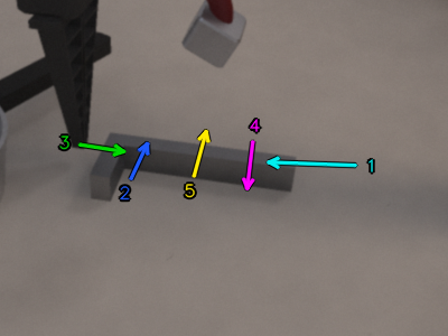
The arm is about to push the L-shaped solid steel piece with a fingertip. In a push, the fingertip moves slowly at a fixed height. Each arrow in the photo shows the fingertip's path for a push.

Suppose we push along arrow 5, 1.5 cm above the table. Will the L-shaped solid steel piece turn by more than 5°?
Yes
